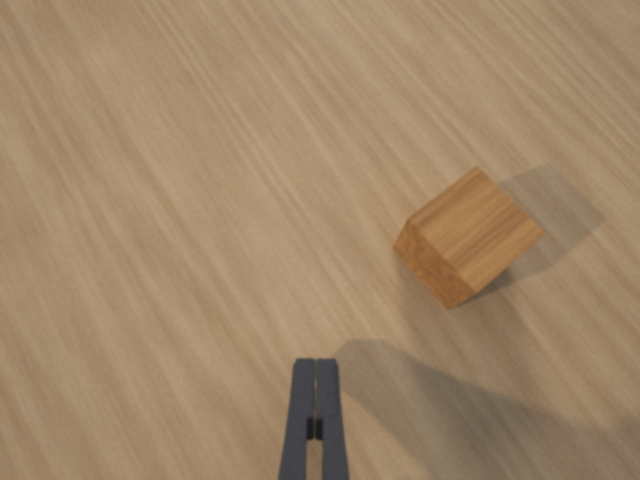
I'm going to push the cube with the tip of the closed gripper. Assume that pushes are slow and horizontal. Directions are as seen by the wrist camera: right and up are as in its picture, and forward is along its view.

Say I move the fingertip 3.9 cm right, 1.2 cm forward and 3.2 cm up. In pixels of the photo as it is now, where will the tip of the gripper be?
[431, 264]

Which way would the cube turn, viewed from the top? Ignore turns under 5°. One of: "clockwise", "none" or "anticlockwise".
none

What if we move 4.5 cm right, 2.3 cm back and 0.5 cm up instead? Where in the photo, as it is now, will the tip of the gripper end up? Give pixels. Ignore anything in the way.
[484, 375]

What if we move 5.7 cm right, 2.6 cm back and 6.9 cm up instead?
[538, 129]

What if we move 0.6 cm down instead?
[315, 389]
